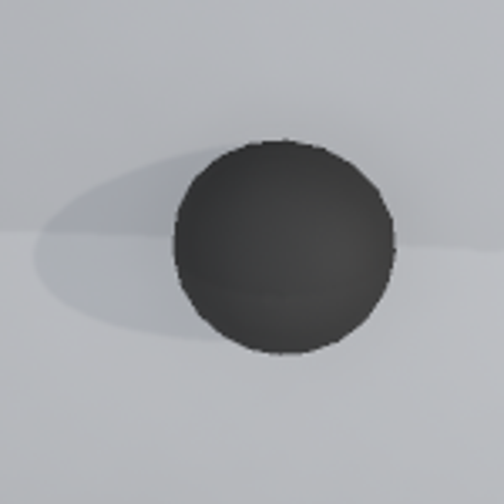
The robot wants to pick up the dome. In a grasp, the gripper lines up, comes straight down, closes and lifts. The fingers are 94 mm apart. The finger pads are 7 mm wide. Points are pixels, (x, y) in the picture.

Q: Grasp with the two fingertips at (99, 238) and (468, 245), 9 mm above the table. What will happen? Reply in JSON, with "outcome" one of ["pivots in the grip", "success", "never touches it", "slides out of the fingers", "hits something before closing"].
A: {"outcome": "success"}
